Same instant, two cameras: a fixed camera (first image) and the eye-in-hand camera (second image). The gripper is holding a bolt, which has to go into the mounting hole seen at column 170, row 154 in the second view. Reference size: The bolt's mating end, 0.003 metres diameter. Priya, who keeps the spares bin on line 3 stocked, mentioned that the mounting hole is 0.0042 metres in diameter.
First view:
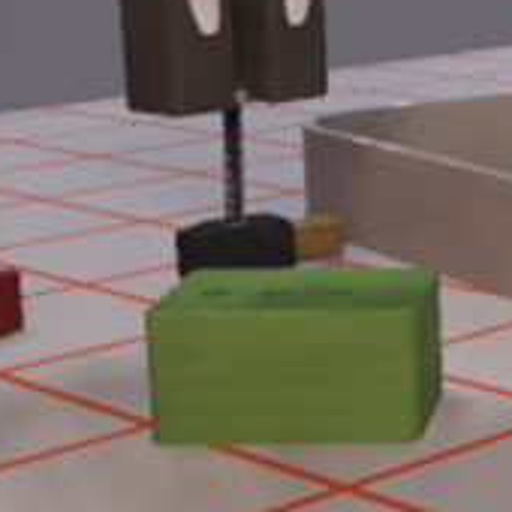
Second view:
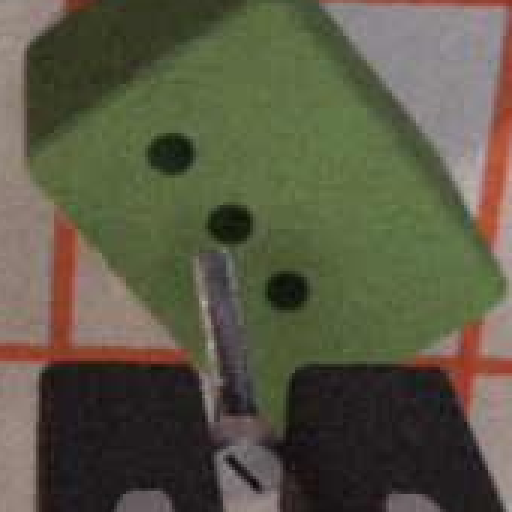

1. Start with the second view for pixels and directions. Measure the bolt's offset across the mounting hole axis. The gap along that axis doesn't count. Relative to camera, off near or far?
Far
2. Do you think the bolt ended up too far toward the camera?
No
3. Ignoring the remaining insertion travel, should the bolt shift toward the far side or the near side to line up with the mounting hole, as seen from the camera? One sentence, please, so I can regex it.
It should shift toward the near side.
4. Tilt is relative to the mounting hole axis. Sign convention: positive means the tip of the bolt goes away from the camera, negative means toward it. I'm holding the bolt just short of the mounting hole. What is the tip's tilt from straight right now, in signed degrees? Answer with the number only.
-4.0
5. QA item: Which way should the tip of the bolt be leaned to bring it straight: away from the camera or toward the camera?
The tip should be leaned 4.0° away from the camera.
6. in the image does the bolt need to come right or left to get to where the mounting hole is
left
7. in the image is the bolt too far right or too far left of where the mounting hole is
too far right
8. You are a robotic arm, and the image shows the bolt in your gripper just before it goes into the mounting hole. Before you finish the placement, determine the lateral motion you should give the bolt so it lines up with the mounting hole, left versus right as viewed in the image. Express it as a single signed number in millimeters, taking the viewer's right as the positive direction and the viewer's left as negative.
-1.5 mm
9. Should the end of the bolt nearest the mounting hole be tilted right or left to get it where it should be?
left
